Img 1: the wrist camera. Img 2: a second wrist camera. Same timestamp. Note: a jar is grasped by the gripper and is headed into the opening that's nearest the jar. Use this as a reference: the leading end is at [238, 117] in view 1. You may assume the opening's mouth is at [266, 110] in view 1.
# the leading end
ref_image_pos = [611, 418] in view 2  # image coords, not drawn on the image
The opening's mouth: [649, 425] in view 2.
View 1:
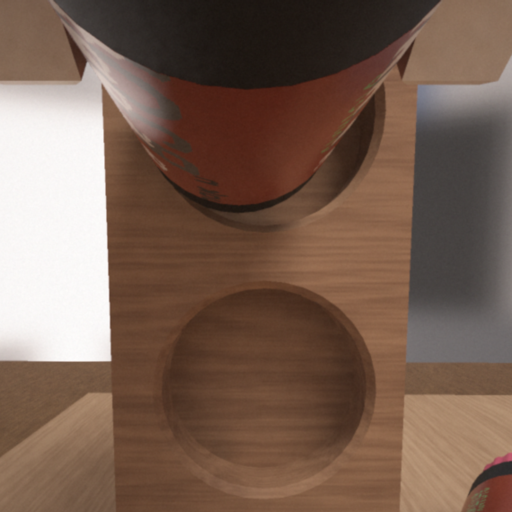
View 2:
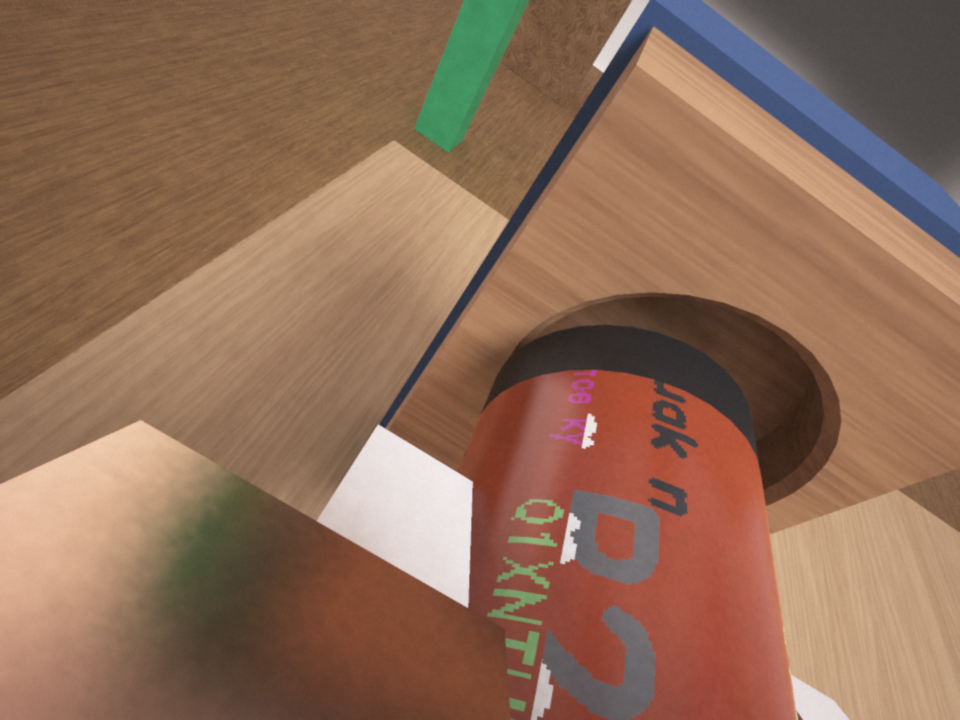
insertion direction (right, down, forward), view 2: [0.32, -0.64, 0.70]
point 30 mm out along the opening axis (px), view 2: [634, 576]
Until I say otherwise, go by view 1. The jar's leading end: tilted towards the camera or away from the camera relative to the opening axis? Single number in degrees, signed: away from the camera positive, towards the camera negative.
-1
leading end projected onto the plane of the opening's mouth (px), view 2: [612, 412]
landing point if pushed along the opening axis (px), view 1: [238, 120]
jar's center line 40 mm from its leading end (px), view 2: [580, 641]
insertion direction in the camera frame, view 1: [0.00, -0.11, 0.99]
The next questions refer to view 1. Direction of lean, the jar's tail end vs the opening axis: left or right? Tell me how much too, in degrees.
right, 1°
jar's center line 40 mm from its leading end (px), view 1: [240, 16]
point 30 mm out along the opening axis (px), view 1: [275, 47]
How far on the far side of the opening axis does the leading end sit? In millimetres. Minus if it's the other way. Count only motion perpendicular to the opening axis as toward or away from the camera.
-2.6
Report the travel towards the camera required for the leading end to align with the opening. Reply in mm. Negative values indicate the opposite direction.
-2.6
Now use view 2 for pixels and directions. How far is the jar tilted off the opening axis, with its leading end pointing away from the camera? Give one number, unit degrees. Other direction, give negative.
0
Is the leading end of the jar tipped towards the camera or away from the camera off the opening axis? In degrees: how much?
0°
